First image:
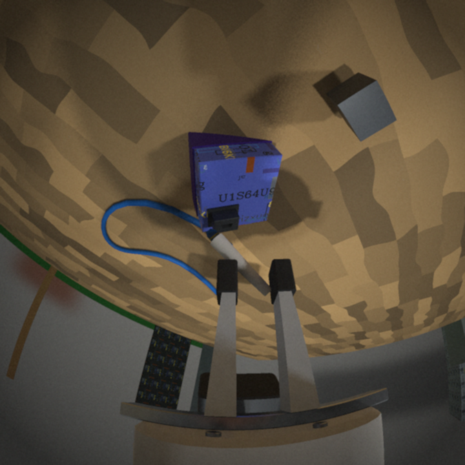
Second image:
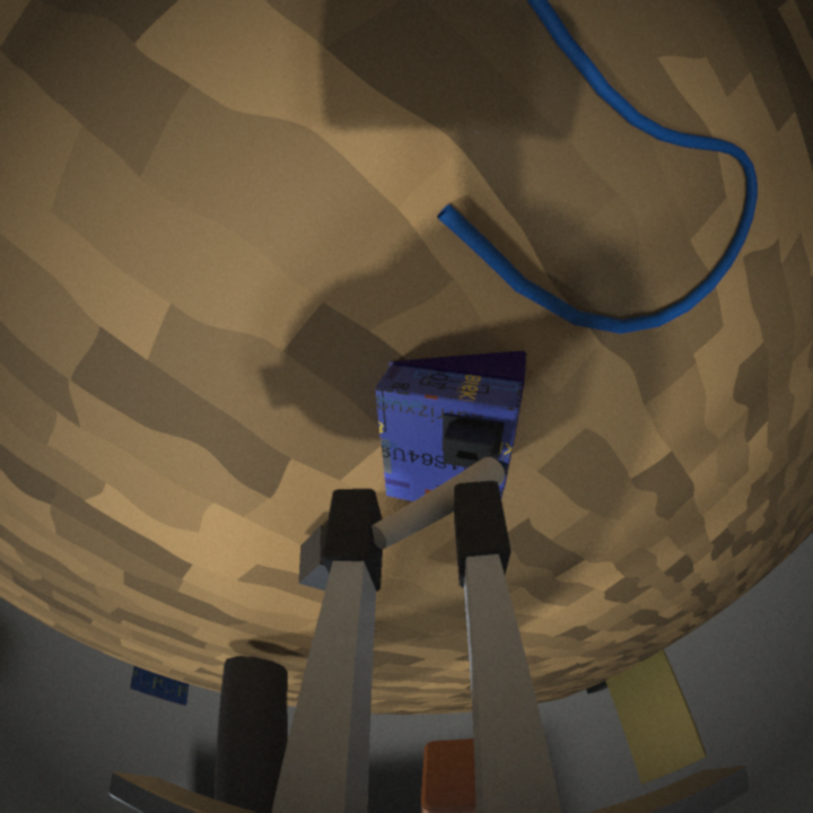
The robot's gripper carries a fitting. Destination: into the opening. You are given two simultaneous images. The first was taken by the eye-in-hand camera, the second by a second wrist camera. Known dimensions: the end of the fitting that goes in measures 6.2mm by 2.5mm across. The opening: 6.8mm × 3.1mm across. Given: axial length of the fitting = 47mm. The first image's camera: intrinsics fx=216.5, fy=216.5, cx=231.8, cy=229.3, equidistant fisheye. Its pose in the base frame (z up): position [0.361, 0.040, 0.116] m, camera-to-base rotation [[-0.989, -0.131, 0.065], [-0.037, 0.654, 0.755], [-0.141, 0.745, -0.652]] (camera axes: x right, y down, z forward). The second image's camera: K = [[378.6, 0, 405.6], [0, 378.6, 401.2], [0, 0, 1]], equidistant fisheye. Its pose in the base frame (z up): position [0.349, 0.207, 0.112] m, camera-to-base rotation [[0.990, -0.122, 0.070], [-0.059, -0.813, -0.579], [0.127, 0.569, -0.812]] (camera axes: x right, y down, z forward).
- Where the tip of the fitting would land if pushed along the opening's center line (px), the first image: (207, 229)
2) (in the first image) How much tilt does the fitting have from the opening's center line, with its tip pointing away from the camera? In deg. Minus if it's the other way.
-21
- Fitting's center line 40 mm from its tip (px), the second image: (401, 524)
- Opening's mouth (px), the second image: (467, 455)
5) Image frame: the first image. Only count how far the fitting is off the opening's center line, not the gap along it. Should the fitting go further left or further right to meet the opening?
right
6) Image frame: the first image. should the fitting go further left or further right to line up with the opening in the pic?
further right
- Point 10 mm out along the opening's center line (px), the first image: (231, 239)
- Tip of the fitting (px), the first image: (208, 230)
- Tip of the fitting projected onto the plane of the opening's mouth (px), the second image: (504, 461)
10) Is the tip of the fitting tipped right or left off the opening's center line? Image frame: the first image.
Left
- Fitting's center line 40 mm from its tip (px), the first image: (259, 283)
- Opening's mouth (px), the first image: (226, 226)
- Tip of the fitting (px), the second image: (504, 463)
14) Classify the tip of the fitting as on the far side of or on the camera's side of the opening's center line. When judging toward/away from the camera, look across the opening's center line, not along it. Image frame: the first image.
Camera's side
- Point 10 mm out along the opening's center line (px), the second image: (460, 480)
